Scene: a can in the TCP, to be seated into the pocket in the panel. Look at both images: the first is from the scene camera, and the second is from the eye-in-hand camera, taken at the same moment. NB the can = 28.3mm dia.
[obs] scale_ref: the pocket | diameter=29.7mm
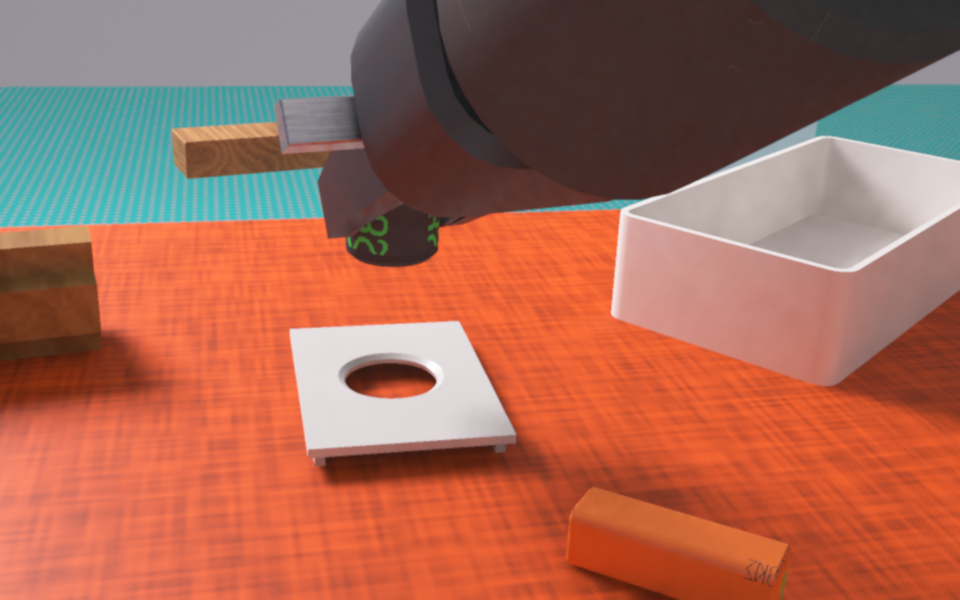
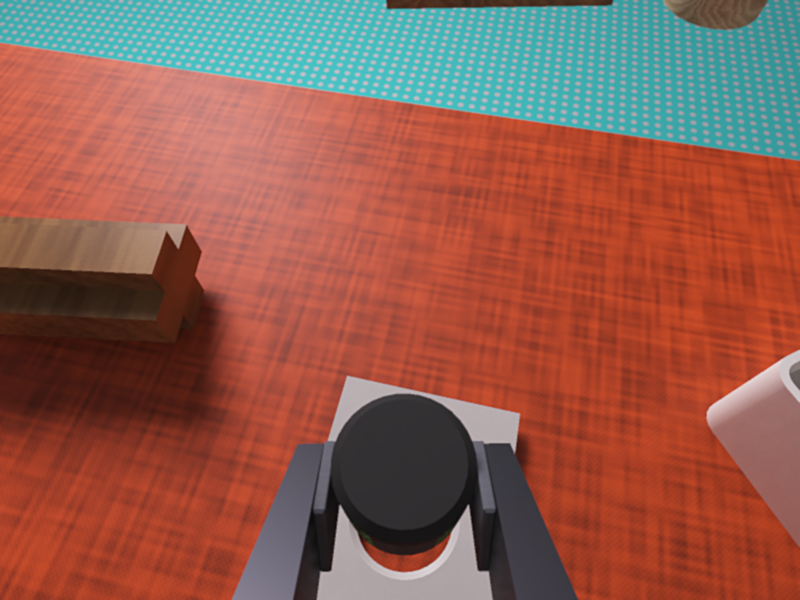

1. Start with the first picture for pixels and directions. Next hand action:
It's lined up and straight, so guide it straight in.
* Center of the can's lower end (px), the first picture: (392, 253)
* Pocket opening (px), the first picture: (391, 374)
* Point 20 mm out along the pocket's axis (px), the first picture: (391, 316)
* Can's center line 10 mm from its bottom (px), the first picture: (392, 222)
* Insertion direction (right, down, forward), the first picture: [-0.04, 0.93, 0.37]
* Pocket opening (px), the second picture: (404, 517)
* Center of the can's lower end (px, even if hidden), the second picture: (404, 490)
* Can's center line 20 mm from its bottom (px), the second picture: (404, 472)
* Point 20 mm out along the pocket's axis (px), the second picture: (404, 506)
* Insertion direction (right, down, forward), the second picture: [0.01, 0.49, 0.87]
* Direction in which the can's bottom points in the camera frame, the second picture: [0.01, 0.50, 0.87]
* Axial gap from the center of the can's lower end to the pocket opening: 41 mm
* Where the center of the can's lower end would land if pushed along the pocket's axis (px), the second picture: (404, 515)
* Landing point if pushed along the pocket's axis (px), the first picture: (390, 374)
